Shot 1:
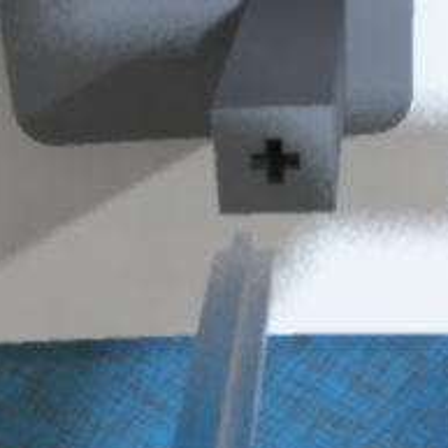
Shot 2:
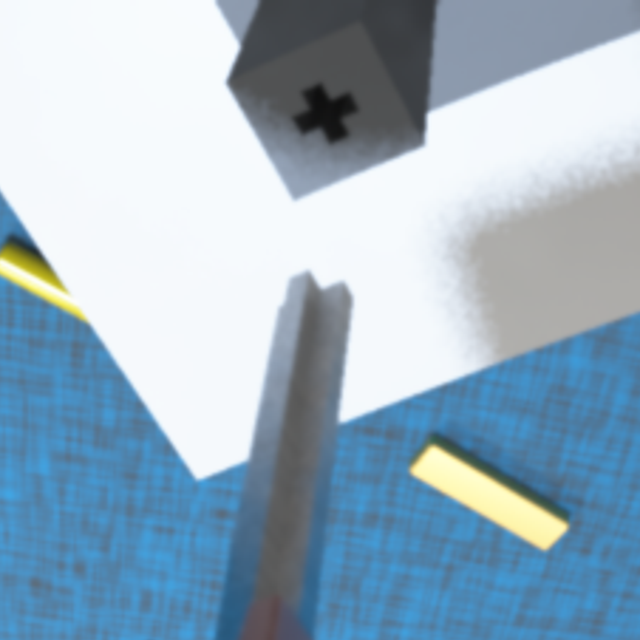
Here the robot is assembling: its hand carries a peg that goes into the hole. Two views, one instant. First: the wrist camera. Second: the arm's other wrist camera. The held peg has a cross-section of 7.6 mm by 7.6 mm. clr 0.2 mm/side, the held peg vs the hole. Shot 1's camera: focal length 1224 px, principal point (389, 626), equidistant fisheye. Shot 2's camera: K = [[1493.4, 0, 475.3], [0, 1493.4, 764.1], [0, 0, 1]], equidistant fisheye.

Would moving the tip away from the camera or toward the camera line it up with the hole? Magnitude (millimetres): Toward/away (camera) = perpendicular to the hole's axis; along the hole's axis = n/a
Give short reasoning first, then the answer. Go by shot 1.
Shot 1: tip at (245, 258), hole at (274, 161)
Shot 2: tip at (316, 301), hole at (325, 113)
Let g be the gap along the axis, d the offset away from shot 1's camera, and s the offset to the right in shot 1
s ≈ -1.3 mm
In shot 1 it looks 12.8 mm out along the axis: 0.42 g + 0.91 d + 0.01 s = 12.8
In shot 2 it looks 19.1 mm out along the axis: 0.38 g - 0.83 d + 0.4 s = 19.1
Solving: g = 41.0 mm, d = -4.9 mm
=> Away, 4.9 mm

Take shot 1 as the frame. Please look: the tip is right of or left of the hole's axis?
Left

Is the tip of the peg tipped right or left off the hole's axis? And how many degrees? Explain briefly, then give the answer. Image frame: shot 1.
Tip at (245, 258)
30 mm back along its center line: (223, 388)
If it were straight, that would be at (219, 396)
The difference has a component of 2.1 px right
At about 9.41 px/mm, that's 2.1 / 9.41 = 0.2 mm
Its back end leans asin(0.2 / 30) = 0° that way
=> 0 degrees

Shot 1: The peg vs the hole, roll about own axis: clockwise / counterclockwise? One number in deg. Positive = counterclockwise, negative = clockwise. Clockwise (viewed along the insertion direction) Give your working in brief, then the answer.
Across its tip, its midline runs from (215, 259) to (276, 257)
Matched to the hole, that would run from (215, 259) to (276, 257)
So it's rolled about 0°
=> 0

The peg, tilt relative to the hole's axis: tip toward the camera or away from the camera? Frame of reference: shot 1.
Away

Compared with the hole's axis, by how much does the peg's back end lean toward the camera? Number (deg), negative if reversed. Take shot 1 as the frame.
2

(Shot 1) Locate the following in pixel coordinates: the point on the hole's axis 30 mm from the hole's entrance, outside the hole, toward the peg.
(257, 252)

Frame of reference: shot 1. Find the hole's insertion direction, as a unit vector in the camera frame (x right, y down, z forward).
[0.00, -0.72, 0.69]

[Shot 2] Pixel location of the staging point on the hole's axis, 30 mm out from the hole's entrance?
(301, 215)

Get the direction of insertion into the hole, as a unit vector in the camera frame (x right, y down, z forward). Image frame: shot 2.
[0.00, -0.72, 0.69]

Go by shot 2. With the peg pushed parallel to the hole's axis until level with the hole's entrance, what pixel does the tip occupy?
(345, 147)

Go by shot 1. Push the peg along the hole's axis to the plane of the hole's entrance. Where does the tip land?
(271, 131)
